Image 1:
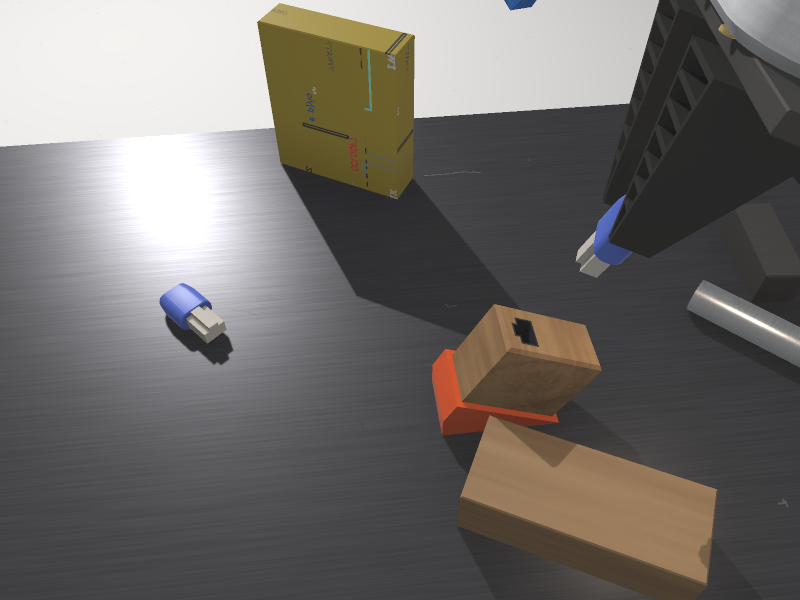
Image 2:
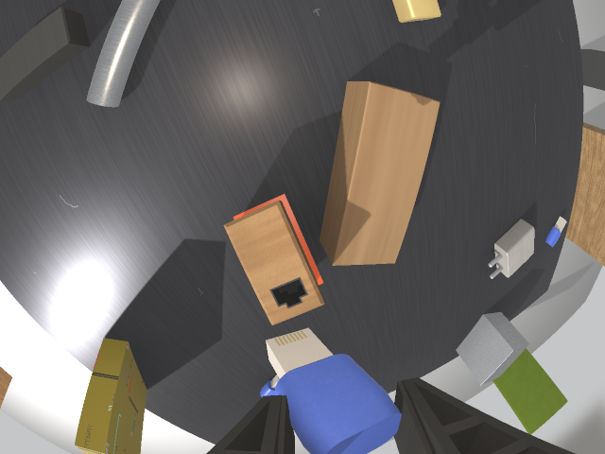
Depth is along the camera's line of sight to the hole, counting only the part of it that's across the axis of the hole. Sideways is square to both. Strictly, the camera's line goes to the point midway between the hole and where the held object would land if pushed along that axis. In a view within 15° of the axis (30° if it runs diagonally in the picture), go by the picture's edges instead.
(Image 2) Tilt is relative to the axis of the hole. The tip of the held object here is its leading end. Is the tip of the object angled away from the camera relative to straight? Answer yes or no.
no
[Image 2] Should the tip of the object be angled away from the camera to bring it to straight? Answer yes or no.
yes
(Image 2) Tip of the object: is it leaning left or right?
Left.
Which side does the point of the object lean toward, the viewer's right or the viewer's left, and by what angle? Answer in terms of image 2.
The viewer's left, 22.3°
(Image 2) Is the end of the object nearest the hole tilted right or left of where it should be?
left
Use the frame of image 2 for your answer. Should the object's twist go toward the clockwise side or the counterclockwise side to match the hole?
counterclockwise
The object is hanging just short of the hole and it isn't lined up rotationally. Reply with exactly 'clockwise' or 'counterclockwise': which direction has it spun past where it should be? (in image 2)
clockwise
